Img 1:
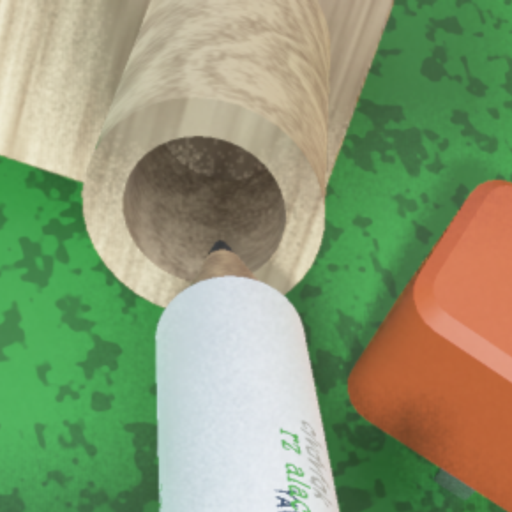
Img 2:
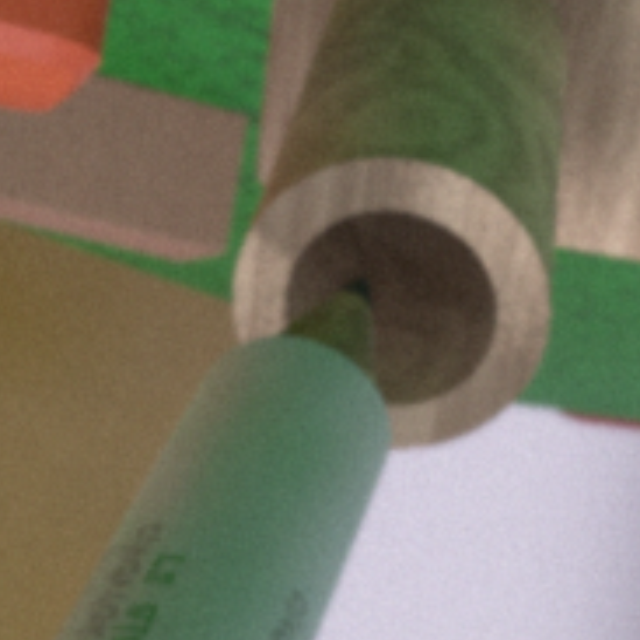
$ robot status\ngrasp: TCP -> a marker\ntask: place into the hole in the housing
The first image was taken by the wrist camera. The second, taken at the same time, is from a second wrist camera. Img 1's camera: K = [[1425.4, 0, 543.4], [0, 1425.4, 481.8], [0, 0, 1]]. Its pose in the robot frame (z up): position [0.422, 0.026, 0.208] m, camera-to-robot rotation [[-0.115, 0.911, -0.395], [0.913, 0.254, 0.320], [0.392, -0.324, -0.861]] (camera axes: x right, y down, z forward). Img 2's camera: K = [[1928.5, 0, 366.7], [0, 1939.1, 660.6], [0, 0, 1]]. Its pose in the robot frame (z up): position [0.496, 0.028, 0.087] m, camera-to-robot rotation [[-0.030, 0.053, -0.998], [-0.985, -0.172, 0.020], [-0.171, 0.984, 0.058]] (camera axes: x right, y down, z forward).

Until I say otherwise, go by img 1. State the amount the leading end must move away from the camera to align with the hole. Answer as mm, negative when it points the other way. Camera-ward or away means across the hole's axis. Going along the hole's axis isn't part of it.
-2.9

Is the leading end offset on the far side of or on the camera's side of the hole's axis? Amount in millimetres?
2.9 mm to the far side

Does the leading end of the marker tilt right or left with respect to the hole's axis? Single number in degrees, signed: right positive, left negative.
-7

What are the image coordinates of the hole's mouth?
[205, 212]

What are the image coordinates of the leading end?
[220, 246]

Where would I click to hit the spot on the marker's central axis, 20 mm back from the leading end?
[229, 333]

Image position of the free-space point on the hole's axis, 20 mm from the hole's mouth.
[188, 297]

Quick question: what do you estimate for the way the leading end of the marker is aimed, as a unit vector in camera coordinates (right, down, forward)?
[-0.23, -0.56, 0.79]

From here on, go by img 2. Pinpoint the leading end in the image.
[361, 284]

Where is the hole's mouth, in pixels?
[390, 311]

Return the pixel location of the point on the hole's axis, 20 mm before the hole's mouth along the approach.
[364, 434]

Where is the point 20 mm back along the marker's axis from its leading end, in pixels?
[300, 412]

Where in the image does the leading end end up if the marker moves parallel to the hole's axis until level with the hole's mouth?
[363, 276]

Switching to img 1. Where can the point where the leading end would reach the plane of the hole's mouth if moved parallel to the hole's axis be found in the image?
[221, 240]
